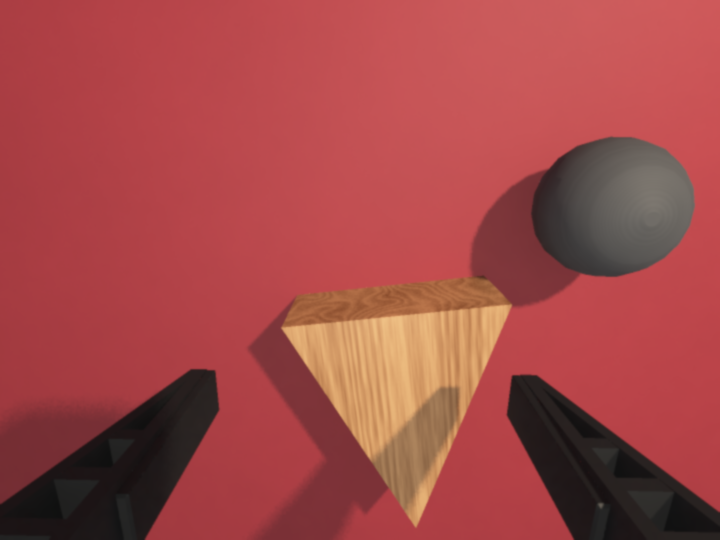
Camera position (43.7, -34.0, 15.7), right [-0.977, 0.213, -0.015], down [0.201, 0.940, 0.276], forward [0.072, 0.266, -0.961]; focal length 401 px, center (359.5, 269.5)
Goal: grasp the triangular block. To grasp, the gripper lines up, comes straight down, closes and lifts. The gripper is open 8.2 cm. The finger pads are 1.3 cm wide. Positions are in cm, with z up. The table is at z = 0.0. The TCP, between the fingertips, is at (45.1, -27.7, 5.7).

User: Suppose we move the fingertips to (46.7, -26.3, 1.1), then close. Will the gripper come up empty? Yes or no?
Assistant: Yes

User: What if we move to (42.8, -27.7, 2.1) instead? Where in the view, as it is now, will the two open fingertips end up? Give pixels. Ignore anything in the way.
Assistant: (313, 322) and (538, 326)

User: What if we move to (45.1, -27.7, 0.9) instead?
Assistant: (260, 322) and (467, 325)

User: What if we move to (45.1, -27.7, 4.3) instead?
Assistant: (234, 362) and (492, 367)

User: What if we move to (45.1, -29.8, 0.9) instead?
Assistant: (245, 272) and (458, 275)

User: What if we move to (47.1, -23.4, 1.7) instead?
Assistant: (238, 433) and (438, 437)

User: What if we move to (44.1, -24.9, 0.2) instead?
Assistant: (306, 370) and (496, 373)

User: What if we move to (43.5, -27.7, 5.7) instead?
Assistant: (272, 379) and (566, 384)
